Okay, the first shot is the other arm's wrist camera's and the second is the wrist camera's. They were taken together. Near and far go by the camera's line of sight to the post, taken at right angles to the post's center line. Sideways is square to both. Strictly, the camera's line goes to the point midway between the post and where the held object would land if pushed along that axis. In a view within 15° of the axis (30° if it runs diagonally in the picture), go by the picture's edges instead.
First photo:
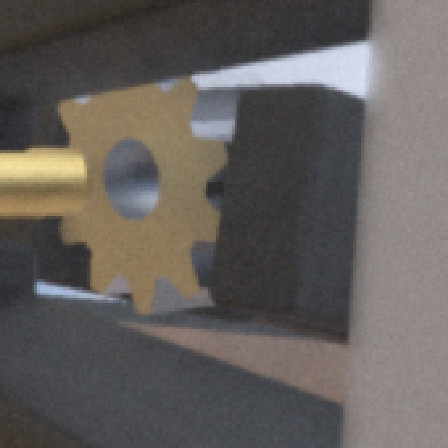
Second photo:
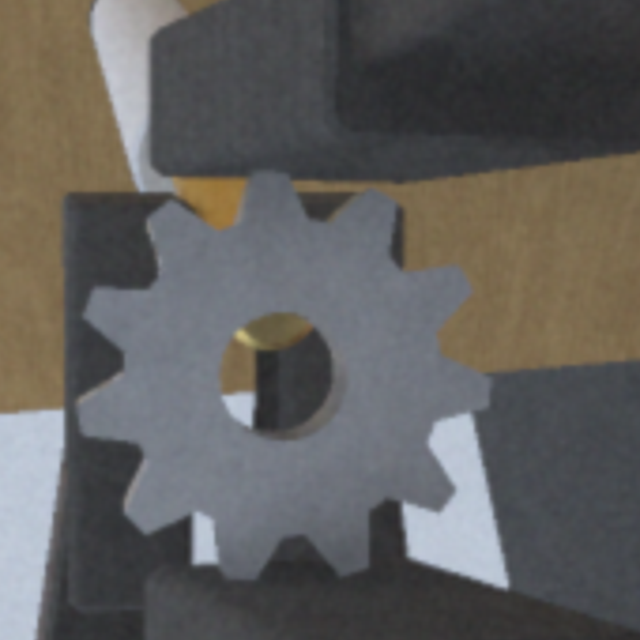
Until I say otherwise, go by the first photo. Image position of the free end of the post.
(79, 182)
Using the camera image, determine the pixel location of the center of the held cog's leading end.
(131, 179)
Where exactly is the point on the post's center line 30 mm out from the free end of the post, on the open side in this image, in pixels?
(360, 179)
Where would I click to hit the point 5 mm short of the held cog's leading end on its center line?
(172, 176)
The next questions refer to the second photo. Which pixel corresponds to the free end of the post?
(272, 305)
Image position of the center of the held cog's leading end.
(273, 371)
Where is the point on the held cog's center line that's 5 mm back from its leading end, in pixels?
(279, 374)
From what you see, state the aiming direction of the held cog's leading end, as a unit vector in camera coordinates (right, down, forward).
[-0.05, 0.00, 1.00]
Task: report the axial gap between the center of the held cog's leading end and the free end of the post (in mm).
4 mm
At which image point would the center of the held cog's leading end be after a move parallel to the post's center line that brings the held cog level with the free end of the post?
(266, 355)
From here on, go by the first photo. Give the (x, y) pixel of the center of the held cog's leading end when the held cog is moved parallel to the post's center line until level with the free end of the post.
(94, 179)
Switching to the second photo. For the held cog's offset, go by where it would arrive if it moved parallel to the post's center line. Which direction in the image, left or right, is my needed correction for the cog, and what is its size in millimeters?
Right, 2 mm
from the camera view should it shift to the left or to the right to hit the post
to the right
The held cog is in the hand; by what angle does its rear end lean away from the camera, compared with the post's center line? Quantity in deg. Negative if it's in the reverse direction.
-15
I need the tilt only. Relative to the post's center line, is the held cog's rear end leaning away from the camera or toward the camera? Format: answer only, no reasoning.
toward
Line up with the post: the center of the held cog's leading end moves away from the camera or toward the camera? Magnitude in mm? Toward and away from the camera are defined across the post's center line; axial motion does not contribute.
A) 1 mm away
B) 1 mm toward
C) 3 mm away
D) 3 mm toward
D
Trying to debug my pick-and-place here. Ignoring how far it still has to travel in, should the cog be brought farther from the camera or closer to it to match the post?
Closer
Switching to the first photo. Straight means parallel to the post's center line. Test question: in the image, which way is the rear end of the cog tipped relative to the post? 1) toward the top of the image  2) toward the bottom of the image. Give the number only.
1
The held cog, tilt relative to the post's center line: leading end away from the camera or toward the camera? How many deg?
toward, 15 degrees
